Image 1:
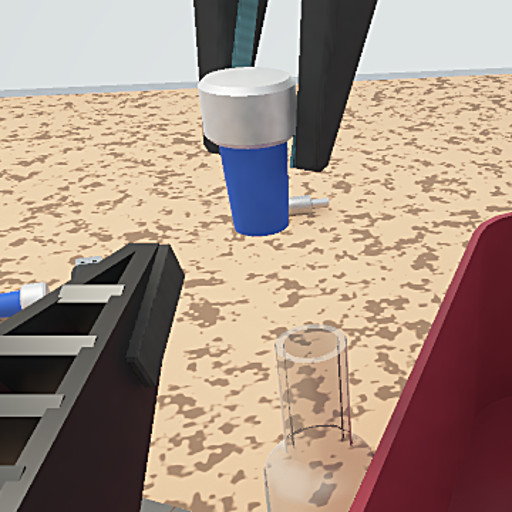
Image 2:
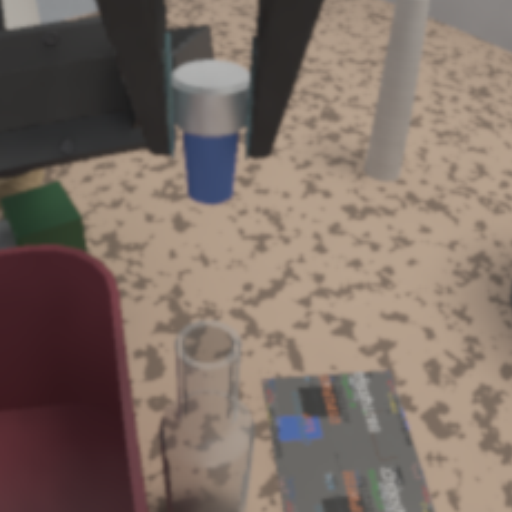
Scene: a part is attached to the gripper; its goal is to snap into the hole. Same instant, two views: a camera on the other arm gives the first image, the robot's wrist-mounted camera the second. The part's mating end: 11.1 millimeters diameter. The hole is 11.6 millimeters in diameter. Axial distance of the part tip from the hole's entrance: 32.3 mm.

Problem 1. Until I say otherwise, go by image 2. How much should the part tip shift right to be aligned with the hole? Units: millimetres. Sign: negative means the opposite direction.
0

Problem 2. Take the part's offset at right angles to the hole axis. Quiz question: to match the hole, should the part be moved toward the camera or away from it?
Toward it
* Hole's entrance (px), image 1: [311, 342]
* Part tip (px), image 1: [261, 225]
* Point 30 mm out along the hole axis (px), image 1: [301, 211]
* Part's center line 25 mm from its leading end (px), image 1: [247, 85]
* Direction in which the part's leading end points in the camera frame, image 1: [-0.02, 0.89, 0.46]
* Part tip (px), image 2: [210, 192]
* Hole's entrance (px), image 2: [208, 343]
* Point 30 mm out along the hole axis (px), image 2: [209, 238]
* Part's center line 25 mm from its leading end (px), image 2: [211, 80]
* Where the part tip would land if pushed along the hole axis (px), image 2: [208, 304]
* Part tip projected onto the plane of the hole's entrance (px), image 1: [276, 374]

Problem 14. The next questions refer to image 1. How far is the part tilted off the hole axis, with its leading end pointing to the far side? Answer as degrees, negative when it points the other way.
1
